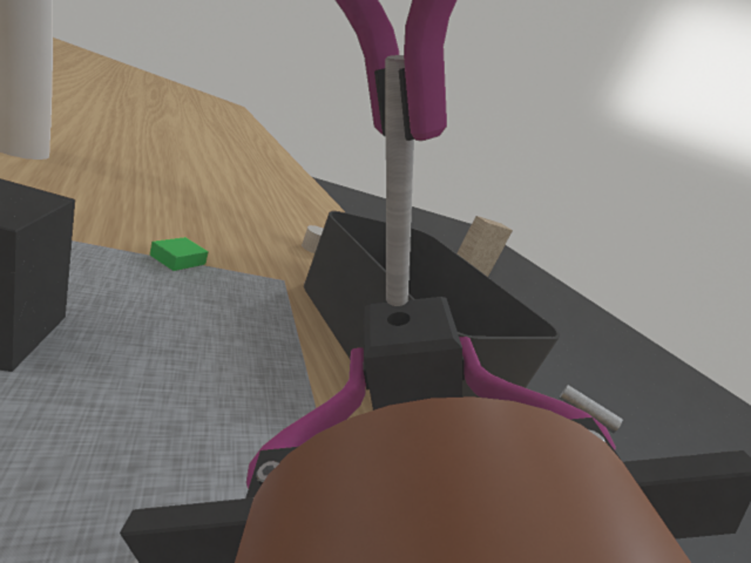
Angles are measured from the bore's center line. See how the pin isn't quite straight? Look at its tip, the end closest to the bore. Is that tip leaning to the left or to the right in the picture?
Left

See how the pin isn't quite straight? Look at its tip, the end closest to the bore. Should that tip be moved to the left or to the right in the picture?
Right

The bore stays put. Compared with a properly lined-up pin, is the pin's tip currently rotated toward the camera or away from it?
The tip is rotated 6° away from the camera.
